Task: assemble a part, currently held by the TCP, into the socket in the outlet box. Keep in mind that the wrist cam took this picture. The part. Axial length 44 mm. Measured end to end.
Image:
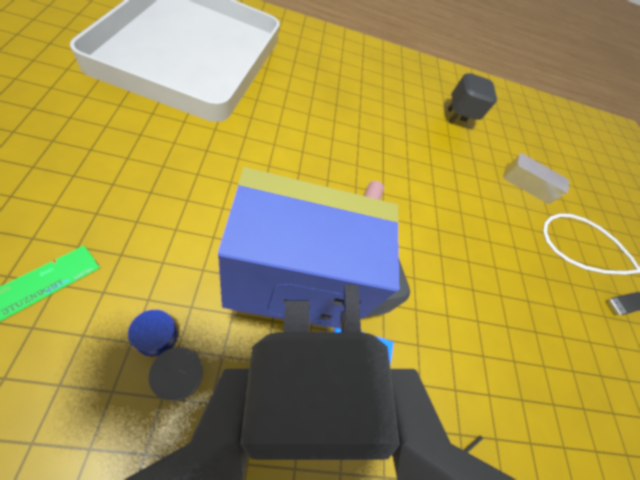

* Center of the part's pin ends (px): x=319, y=301
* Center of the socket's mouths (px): x=310, y=306
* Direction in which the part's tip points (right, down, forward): [0.00, -0.83, 0.56]
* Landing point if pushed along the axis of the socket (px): x=322, y=280
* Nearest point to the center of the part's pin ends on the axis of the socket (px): x=308, y=324
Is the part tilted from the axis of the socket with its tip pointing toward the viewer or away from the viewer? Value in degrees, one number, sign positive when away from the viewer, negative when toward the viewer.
3
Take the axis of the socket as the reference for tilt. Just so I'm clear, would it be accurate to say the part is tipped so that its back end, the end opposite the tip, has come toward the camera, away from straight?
Yes
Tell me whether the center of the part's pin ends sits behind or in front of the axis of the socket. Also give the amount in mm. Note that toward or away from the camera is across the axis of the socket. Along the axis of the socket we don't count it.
In front, 29.0 mm
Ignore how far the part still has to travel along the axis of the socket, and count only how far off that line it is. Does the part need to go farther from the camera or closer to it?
Farther from the camera, by 29.0 mm.
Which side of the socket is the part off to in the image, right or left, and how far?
Right, 3.3 mm
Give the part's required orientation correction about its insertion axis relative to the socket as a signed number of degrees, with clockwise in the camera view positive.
14°
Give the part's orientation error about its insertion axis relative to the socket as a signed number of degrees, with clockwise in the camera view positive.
-14°
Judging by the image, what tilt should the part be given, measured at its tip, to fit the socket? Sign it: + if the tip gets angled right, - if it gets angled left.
6°
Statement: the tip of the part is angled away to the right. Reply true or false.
false
